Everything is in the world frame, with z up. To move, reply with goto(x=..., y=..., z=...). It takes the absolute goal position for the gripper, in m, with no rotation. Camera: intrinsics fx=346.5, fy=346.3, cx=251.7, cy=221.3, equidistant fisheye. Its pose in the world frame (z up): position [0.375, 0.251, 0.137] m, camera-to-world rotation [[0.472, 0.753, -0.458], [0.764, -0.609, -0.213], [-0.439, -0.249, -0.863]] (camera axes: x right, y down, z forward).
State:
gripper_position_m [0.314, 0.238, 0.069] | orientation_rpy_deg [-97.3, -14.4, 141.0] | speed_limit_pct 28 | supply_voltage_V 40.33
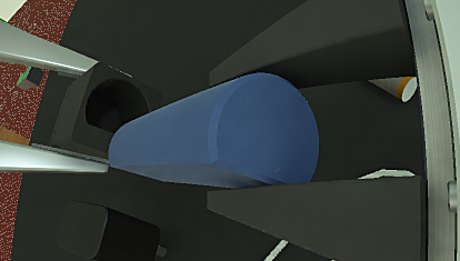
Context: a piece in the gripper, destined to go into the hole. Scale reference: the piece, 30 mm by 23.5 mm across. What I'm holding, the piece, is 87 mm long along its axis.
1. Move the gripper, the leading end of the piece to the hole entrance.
goto(x=0.300, y=0.243, z=0.083)
